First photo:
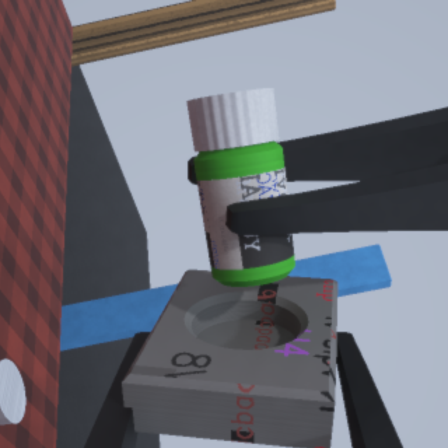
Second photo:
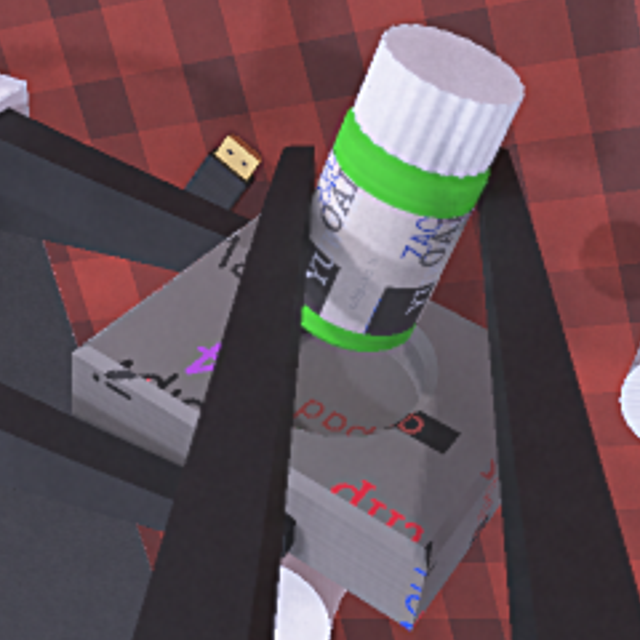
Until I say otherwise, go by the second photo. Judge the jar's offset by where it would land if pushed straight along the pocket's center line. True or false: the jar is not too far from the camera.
True
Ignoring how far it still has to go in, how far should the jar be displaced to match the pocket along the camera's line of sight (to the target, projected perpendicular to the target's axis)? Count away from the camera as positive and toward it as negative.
+2.2 mm
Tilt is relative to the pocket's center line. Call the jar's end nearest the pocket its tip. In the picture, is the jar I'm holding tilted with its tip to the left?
Yes
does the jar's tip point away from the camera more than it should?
no
